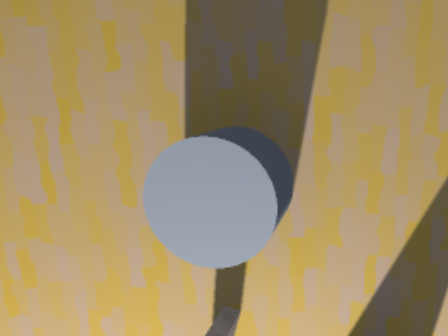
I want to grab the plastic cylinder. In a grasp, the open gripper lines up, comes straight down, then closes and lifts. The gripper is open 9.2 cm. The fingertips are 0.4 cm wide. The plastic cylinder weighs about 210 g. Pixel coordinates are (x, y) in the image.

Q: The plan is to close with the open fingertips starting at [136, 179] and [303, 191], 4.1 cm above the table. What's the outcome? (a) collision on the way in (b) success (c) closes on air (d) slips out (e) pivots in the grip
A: b
